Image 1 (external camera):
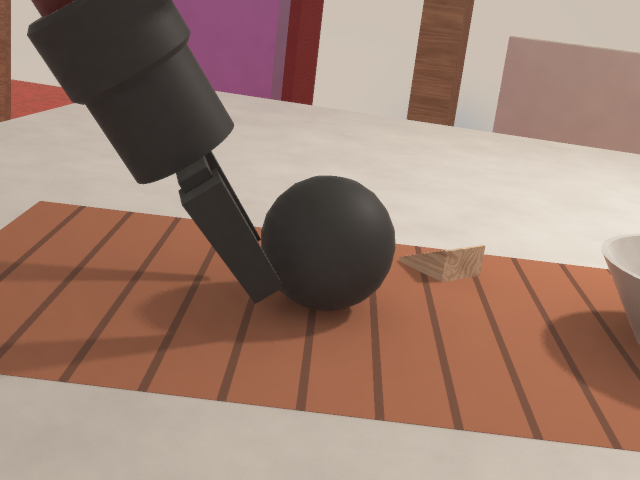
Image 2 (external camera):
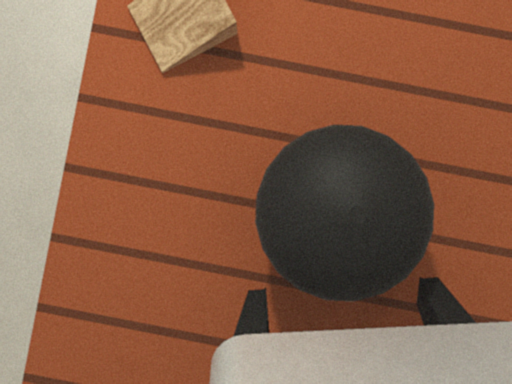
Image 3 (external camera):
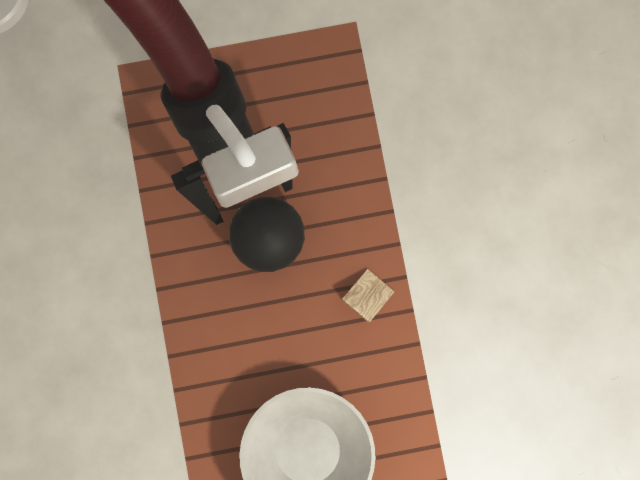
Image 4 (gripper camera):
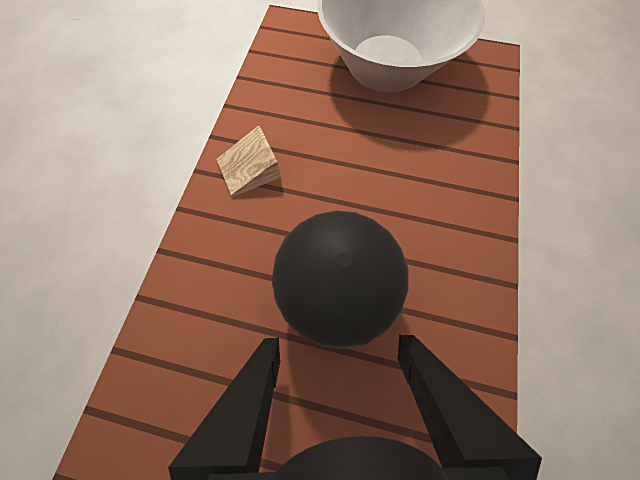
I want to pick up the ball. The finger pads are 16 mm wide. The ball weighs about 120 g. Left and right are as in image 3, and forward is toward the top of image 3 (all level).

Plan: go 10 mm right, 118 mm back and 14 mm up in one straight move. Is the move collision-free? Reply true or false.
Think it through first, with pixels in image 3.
Path of the gripper's tip: (252, 202) to (261, 323)
Height above the table: 20 mm to 35 mm
After 13 mm, a finger hits the ball at (286, 204).
Answer: false
